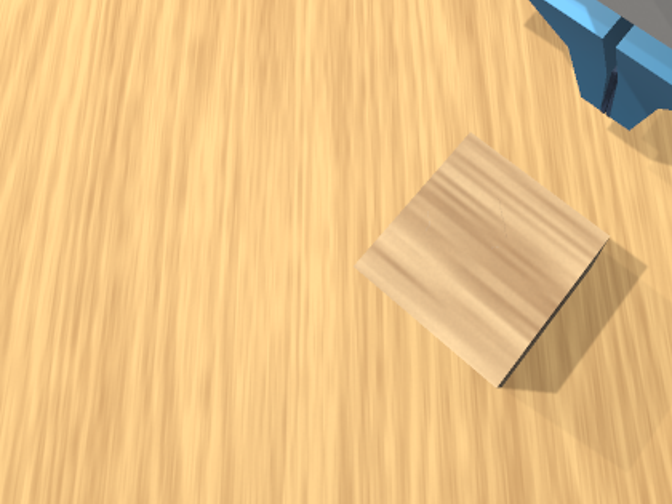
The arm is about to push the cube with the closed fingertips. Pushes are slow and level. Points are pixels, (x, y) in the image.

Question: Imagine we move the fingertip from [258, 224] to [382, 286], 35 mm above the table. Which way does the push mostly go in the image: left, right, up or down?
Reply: right

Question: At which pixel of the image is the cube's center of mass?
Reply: [486, 266]

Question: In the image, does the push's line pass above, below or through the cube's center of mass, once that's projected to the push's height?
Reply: Below it

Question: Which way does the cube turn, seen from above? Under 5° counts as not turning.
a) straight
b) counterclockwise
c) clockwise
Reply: b
